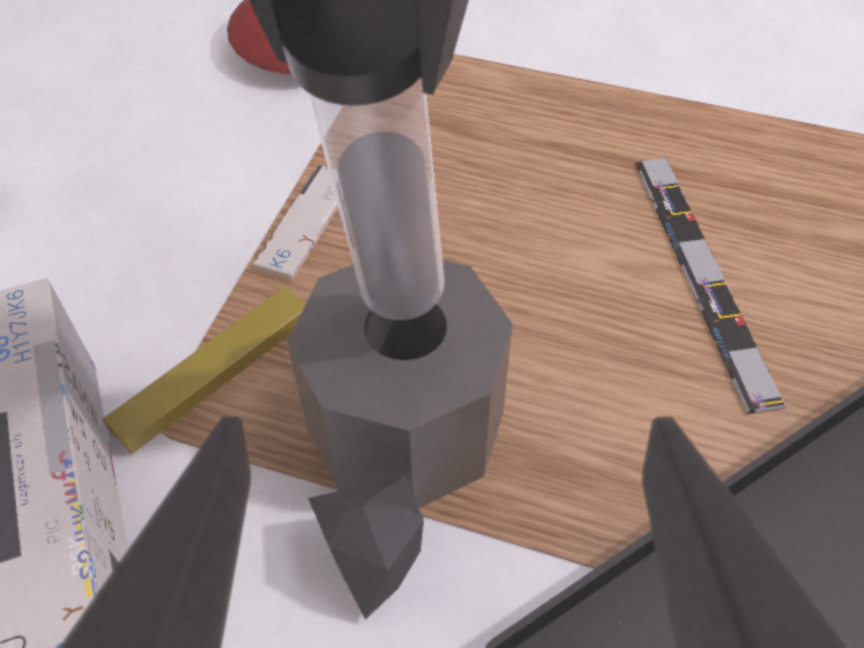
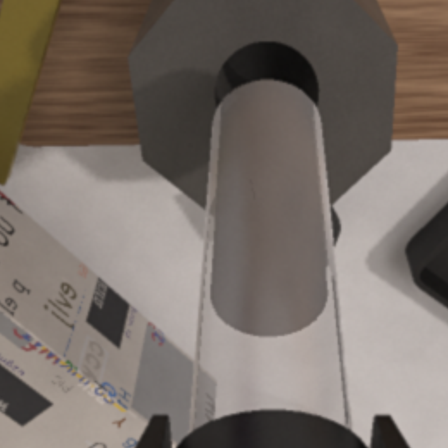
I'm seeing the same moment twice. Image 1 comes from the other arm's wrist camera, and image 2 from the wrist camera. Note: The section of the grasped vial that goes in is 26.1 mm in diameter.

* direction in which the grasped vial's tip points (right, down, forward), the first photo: [0.06, 0.48, 0.88]
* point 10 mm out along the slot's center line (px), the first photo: (404, 307)
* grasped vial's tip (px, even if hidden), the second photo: (266, 128)
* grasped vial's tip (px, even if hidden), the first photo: (402, 284)
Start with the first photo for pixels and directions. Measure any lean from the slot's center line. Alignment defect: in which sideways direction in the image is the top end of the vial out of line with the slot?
Left
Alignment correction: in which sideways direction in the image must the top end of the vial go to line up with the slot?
Right
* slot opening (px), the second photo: (266, 94)
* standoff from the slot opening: 22 mm
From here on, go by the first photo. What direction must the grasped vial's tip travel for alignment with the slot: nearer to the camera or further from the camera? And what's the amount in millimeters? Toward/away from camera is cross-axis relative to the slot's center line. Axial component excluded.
0 mm
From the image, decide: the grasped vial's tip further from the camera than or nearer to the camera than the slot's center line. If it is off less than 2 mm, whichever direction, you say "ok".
ok
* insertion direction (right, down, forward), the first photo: [0.01, 0.61, 0.79]
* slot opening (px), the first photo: (405, 326)
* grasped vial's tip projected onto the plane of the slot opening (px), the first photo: (404, 326)
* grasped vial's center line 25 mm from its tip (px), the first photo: (394, 239)
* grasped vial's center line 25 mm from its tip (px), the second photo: (267, 189)
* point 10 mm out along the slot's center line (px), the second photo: (267, 108)
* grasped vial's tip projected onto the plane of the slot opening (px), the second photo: (266, 95)
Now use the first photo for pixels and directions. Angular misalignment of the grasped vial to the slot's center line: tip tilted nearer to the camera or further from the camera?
further
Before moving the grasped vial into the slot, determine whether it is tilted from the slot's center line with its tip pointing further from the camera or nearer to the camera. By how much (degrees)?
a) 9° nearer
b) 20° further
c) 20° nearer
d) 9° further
d
